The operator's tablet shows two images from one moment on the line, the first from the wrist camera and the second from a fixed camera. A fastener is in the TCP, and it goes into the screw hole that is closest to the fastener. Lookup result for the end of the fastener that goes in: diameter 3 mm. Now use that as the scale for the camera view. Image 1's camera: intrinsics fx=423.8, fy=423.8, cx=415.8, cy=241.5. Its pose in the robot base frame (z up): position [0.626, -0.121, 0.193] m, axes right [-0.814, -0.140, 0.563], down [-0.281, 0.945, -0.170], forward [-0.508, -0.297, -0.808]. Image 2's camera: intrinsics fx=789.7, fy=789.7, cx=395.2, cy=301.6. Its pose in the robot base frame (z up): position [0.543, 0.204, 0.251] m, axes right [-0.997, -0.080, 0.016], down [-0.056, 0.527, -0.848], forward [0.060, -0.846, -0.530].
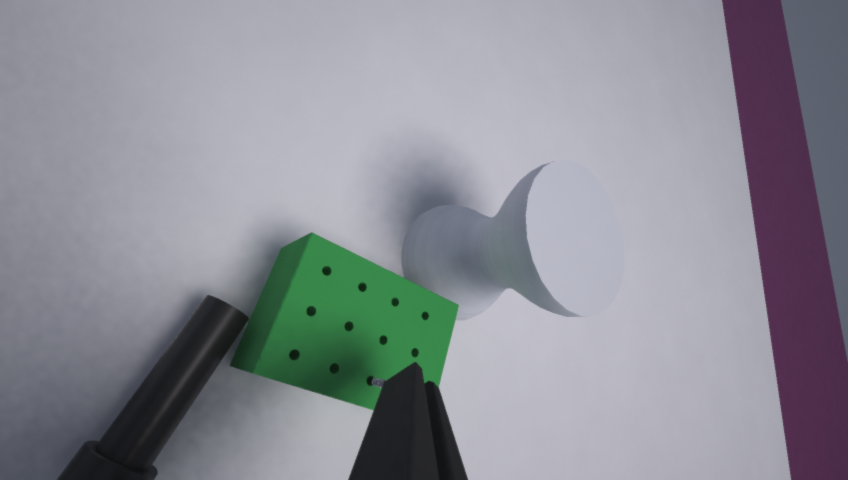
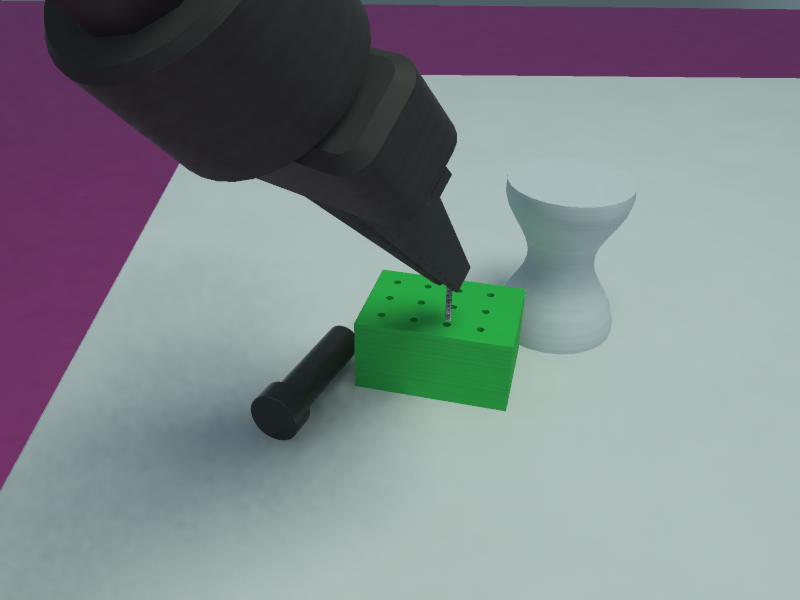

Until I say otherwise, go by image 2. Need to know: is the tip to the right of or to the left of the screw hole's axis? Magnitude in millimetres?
Right, 0.2 mm
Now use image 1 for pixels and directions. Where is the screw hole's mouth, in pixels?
[370, 380]
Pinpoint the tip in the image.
[374, 382]
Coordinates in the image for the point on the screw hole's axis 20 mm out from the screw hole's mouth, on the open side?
[397, 386]
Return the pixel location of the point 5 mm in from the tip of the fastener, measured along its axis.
[381, 383]
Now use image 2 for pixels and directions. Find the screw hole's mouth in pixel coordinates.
[446, 324]
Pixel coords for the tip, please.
[447, 319]
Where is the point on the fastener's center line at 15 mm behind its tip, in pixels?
[449, 293]
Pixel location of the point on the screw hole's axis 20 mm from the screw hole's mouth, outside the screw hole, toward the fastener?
[449, 289]
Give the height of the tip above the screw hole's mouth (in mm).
2.9 mm
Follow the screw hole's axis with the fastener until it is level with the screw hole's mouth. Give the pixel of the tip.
[447, 324]
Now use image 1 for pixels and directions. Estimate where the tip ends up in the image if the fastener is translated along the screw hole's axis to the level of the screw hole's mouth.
[371, 381]
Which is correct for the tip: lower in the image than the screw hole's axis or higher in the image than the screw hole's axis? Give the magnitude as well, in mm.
Lower, 0.1 mm
